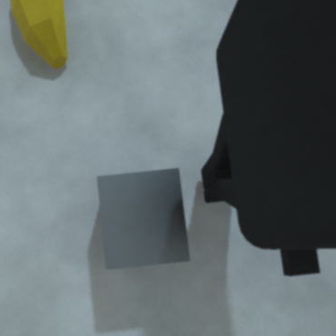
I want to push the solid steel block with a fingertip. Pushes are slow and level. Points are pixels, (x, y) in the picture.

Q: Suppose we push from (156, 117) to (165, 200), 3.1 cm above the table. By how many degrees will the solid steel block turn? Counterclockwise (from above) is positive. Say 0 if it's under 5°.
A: -17
